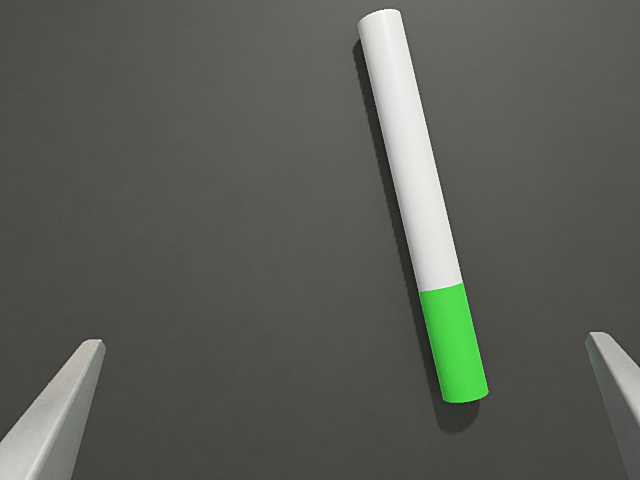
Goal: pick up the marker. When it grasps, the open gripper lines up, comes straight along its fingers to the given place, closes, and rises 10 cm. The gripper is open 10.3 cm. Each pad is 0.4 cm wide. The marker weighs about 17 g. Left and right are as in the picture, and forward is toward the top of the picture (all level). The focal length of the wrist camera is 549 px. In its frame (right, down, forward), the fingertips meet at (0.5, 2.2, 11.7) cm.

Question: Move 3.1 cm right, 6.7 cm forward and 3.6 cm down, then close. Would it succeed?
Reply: No.
